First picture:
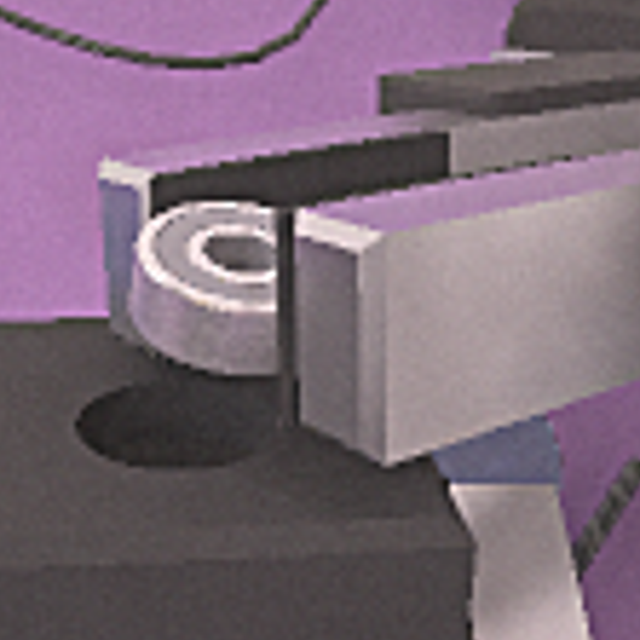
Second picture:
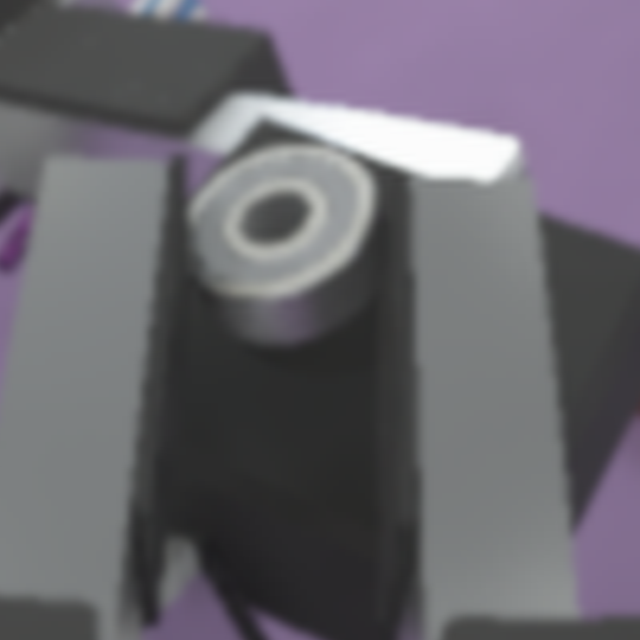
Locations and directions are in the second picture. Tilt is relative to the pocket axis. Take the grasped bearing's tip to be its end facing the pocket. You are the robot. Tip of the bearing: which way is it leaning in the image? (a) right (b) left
a
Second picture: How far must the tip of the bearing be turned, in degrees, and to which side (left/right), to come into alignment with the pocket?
14 degrees, left
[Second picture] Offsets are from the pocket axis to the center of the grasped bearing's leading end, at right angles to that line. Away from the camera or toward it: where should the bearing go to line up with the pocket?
Away from it
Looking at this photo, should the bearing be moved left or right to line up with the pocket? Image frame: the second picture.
It should be moved right.
